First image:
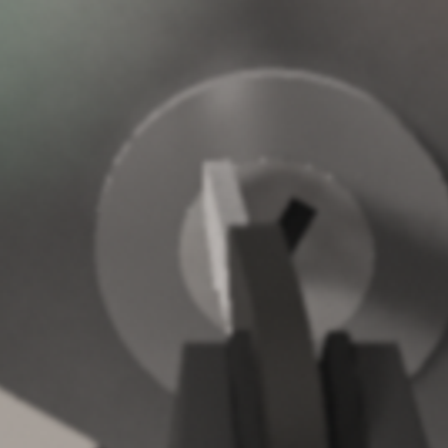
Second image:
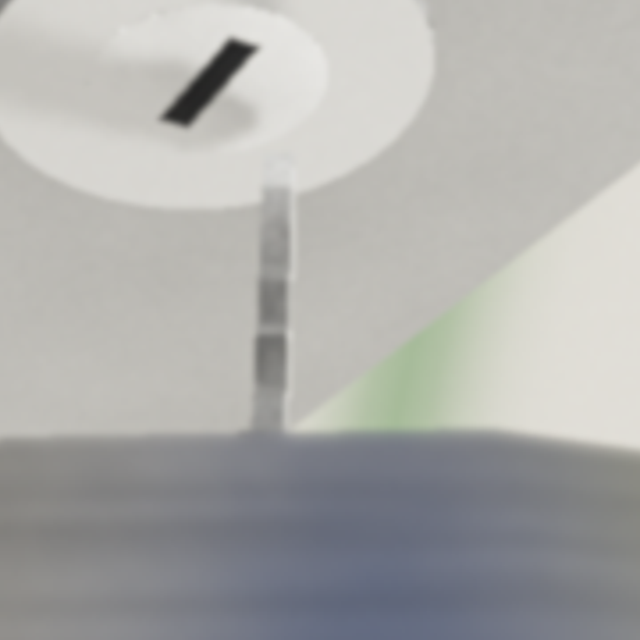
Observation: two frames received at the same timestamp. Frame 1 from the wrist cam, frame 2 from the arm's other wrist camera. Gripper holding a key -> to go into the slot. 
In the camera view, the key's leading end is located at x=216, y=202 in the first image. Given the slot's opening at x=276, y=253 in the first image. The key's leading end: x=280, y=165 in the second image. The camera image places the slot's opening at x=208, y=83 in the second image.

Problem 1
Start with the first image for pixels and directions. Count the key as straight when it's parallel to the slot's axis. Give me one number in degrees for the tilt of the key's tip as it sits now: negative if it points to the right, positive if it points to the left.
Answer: +6.1°

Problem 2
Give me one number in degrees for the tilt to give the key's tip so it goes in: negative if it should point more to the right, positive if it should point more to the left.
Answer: -6.1°

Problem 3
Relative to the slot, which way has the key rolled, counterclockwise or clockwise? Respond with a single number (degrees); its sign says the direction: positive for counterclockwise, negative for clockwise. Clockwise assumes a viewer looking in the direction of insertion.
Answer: 31.9

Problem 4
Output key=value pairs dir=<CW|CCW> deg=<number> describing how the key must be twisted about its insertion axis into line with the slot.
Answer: dir=CW deg=31.9

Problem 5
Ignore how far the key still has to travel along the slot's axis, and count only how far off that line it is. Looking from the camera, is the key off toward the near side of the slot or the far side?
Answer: Near side

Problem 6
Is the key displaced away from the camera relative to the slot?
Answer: No

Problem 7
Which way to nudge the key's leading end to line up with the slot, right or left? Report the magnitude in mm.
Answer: Right, 4.4 mm

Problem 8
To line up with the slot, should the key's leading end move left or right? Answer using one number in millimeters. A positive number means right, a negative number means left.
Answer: 4.4

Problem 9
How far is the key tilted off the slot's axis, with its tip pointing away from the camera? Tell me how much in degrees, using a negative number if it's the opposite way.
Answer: -2.8

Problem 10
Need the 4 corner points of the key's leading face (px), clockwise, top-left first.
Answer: x=203, y=186, x=228, y=184, x=230, y=217, x=205, y=219

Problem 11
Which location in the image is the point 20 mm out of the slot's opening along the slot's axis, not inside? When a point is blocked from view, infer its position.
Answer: x=285, y=372

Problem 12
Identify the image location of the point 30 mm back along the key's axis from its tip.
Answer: x=269, y=408

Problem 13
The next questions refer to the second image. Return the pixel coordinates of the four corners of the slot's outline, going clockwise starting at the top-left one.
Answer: x=229, y=34, x=262, y=45, x=188, y=128, x=156, y=119

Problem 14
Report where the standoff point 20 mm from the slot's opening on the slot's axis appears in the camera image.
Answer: x=227, y=367

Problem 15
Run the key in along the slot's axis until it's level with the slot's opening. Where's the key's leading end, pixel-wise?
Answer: x=276, y=129

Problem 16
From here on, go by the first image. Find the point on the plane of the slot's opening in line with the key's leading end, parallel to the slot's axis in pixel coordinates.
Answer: x=216, y=188

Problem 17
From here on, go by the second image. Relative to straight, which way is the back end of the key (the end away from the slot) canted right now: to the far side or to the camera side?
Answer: Camera side
